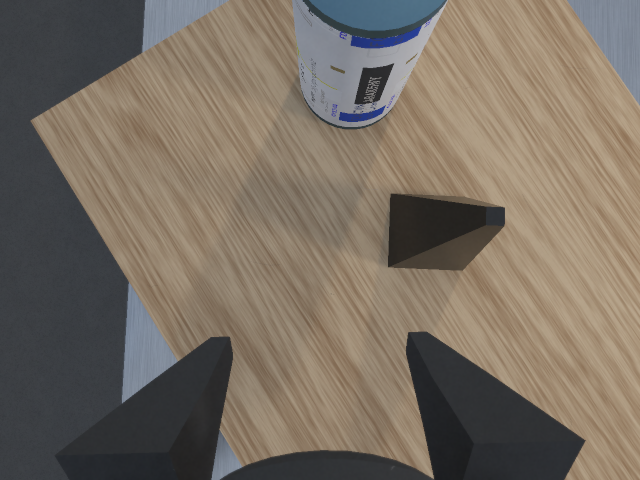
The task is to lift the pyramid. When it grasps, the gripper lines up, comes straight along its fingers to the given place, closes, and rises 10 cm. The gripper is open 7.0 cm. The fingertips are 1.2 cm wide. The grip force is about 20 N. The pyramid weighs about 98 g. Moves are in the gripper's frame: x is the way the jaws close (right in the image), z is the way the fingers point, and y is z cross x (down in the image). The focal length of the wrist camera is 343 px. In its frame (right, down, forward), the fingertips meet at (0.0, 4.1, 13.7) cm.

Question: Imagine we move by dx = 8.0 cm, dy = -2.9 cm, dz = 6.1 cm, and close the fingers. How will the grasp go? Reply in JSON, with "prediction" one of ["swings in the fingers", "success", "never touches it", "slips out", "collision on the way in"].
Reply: {"prediction": "success"}

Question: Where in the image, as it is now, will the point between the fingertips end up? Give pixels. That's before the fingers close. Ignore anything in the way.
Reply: (468, 212)

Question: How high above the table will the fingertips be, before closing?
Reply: 6.9 cm

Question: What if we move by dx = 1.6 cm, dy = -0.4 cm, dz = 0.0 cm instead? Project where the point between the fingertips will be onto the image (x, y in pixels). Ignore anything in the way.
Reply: (361, 334)

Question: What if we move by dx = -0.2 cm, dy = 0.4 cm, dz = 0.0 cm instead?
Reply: (315, 350)

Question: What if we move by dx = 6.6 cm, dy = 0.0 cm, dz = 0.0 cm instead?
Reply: (483, 339)
